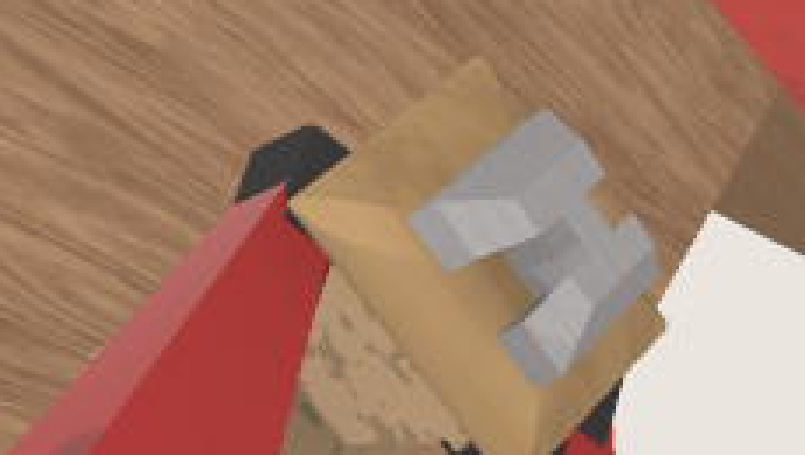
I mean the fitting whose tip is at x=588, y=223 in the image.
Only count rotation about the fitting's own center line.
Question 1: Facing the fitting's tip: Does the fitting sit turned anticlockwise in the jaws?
No
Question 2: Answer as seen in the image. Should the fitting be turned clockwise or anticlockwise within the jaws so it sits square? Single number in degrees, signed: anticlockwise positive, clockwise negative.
+25
